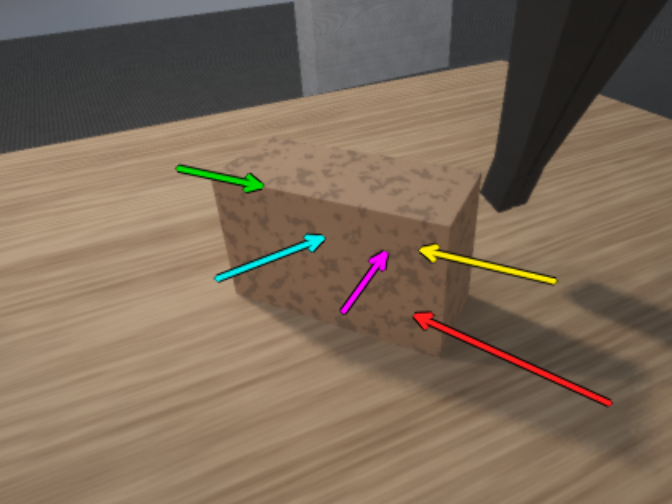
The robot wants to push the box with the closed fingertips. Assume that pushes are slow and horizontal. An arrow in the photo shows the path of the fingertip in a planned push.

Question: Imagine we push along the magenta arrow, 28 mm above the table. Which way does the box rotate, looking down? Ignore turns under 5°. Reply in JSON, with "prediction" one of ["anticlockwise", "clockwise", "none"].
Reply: {"prediction": "anticlockwise"}
